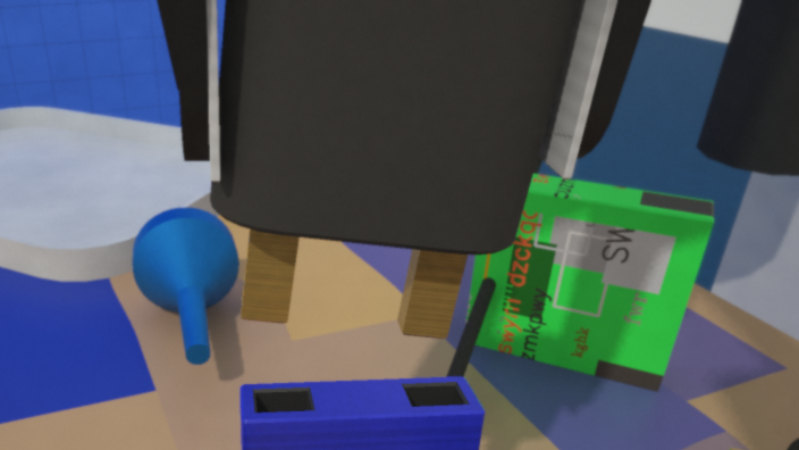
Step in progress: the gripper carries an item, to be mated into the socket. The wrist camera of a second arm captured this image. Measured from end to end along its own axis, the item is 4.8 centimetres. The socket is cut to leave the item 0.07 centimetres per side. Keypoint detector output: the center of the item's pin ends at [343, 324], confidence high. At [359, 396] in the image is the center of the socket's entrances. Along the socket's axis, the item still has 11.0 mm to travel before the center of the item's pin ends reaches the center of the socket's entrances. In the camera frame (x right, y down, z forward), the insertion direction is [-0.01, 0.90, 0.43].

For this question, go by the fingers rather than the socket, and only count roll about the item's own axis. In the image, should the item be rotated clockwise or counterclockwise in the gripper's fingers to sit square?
counterclockwise

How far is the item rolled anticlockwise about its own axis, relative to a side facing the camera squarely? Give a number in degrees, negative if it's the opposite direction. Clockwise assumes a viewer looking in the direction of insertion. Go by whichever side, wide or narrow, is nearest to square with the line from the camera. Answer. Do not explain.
10

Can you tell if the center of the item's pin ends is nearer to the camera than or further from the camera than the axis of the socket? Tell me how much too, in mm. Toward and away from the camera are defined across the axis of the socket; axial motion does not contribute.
0.9 mm further

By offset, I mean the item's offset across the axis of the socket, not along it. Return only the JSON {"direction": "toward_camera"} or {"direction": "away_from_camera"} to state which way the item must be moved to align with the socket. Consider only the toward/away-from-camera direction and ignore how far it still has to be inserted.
{"direction": "toward_camera"}

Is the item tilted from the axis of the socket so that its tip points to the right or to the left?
left

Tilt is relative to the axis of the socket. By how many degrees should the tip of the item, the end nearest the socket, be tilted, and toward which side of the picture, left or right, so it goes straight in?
6° to the right

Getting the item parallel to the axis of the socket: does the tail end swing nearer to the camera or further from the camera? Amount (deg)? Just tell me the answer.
1° nearer

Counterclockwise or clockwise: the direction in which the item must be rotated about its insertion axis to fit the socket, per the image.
counterclockwise

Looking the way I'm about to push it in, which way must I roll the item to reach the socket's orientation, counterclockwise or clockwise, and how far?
Counterclockwise, 3°.
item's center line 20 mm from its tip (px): [368, 183]
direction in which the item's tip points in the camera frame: [-0.12, 0.90, 0.43]
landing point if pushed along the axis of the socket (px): [339, 392]
